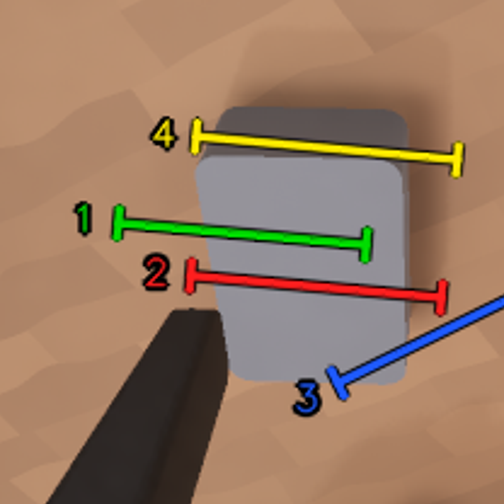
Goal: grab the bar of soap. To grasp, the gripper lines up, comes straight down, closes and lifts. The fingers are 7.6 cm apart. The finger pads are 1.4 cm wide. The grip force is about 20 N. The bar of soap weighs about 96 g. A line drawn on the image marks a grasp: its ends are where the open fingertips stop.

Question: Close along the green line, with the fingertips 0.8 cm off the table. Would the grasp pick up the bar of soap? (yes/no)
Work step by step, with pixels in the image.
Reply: Open fingertips: (118, 223) and (366, 244)
Way in: a finger hits the bar of soap at (362, 269).
Answer: no
